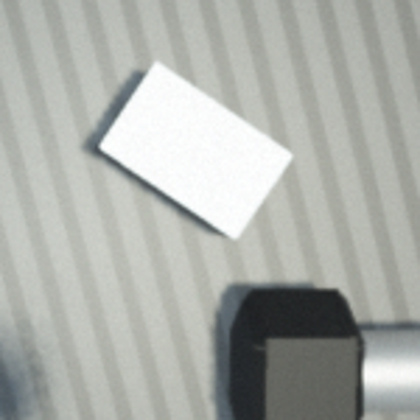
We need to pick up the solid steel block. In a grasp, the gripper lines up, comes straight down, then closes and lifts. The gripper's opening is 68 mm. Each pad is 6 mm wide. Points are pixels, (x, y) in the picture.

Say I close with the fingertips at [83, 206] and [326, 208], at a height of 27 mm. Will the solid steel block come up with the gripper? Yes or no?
No
